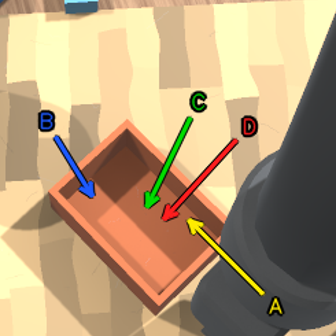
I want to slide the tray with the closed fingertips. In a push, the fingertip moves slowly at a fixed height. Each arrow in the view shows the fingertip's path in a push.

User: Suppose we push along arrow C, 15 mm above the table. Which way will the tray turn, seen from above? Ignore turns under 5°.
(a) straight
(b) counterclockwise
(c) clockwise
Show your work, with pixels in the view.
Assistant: The push goes from [189, 118] to [147, 205].
In the view, it goes mostly down.
The center of mass is at [141, 219].
The push's line passes through the center of mass.
Pushing down, through the center of mass, slides it with almost no turn.
Answer: a
